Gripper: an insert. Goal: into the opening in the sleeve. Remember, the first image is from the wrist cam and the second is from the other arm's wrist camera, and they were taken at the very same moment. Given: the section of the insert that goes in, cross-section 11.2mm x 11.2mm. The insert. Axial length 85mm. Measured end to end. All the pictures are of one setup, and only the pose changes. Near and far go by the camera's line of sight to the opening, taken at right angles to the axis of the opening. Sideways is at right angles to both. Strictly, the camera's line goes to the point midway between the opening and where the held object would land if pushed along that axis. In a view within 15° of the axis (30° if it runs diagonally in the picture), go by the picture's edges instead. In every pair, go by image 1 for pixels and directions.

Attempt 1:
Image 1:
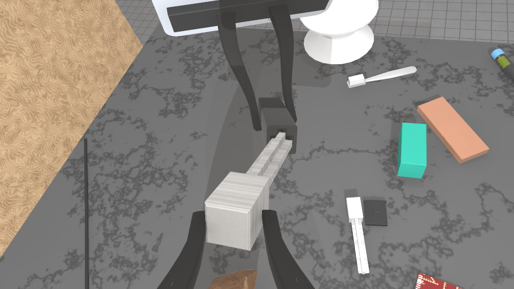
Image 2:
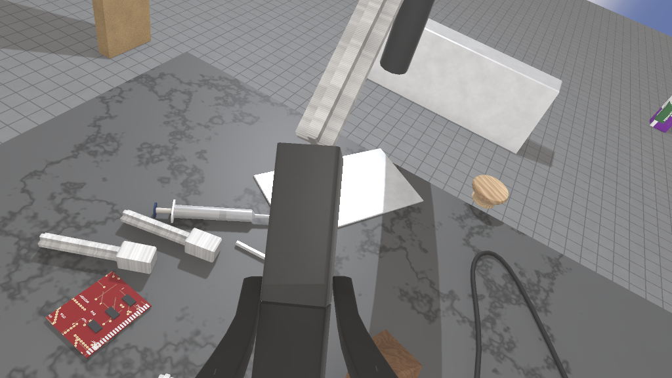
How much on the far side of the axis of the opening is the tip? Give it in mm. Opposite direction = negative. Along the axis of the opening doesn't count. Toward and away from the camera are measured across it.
0.1
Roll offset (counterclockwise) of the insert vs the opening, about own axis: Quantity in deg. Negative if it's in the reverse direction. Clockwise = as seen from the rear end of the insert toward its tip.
0
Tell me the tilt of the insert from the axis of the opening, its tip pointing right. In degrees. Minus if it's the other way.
19
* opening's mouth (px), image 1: (281, 140)
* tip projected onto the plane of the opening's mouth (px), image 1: (281, 140)

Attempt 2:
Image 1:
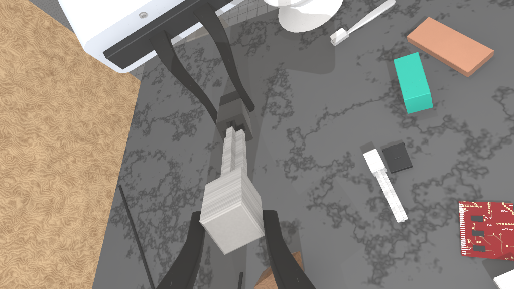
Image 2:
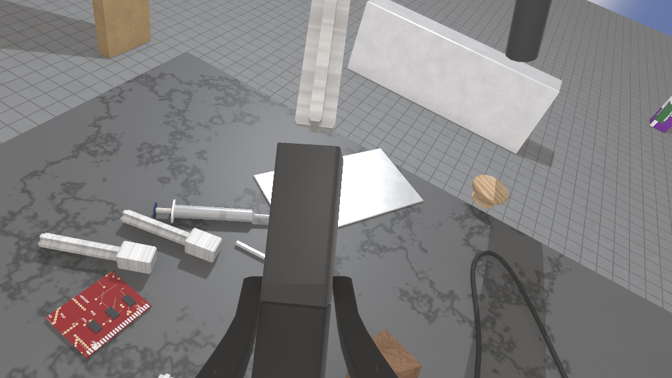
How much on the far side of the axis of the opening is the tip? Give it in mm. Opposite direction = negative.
0.1
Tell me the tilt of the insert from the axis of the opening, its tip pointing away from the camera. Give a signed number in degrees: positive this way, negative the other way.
-3
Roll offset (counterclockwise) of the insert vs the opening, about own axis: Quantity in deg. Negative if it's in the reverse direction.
8
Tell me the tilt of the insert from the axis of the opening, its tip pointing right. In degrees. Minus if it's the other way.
1
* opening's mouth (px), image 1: (234, 131)
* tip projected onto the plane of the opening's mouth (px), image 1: (234, 131)
